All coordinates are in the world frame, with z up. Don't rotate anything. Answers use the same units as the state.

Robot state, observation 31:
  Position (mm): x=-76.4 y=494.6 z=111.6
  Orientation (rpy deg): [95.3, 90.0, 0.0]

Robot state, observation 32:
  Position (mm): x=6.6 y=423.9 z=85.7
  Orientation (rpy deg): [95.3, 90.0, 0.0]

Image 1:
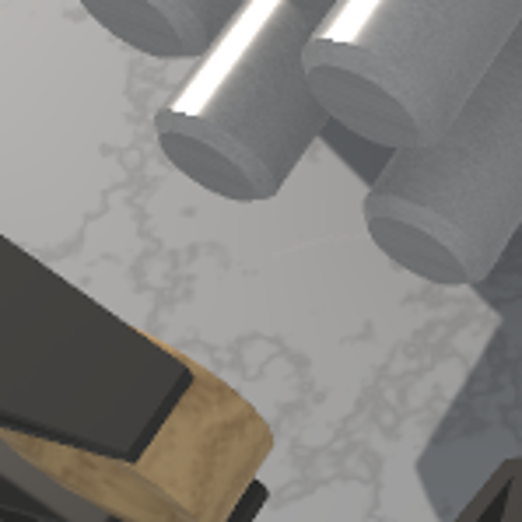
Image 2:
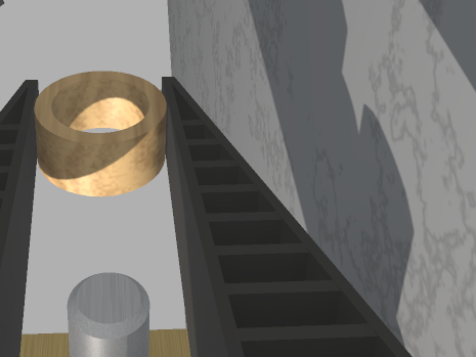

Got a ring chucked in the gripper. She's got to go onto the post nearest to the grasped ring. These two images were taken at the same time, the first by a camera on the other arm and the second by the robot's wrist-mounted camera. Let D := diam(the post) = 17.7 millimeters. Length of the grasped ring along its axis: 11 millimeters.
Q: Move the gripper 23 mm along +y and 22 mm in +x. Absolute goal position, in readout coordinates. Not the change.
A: x=28.6 y=446.9 z=85.7
